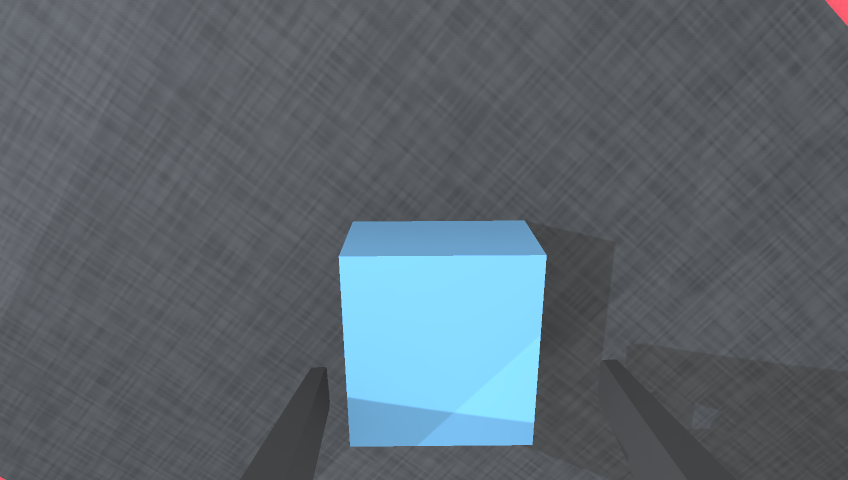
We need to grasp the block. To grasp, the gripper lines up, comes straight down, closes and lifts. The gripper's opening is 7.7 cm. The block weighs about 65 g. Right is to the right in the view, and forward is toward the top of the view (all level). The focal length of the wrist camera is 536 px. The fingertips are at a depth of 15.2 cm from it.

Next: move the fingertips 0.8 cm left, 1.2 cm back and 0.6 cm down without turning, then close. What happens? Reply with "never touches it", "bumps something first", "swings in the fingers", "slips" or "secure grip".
secure grip
